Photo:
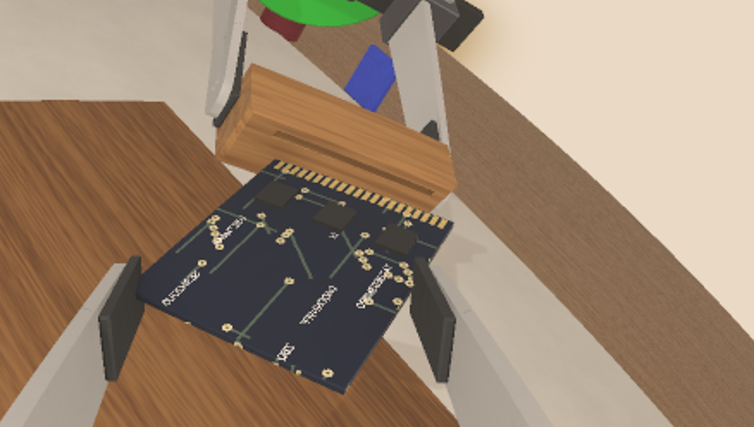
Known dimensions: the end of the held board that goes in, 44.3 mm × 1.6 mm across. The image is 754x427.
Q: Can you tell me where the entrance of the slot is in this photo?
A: (358, 165)
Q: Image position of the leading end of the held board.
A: (361, 191)
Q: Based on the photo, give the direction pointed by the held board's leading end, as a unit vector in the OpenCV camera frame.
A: [0.50, -0.57, 0.66]
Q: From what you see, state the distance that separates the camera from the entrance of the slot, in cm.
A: 16.9 cm
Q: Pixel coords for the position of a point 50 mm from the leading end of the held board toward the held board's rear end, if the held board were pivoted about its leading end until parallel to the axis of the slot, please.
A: (384, 395)
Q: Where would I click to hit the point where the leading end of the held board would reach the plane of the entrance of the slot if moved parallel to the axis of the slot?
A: (356, 154)
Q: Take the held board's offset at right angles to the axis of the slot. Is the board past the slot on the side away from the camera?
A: No
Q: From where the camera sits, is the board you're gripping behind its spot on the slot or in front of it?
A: In front
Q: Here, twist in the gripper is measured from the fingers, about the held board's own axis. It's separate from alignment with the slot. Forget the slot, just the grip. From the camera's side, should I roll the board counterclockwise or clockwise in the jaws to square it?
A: counterclockwise
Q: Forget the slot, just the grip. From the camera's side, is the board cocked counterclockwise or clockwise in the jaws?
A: clockwise
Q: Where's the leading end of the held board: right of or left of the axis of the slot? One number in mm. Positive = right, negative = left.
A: -0.1
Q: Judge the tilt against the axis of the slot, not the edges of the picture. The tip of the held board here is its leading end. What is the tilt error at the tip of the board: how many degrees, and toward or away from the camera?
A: 21° away from the camera
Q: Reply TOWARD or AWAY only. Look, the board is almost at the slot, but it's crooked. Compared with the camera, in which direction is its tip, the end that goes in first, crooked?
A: AWAY
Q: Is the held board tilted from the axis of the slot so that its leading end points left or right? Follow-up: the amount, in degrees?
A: right, 28°
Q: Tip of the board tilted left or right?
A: Right
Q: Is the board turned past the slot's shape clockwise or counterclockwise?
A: counterclockwise
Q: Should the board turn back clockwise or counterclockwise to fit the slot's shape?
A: clockwise
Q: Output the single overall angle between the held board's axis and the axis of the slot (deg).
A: 35°
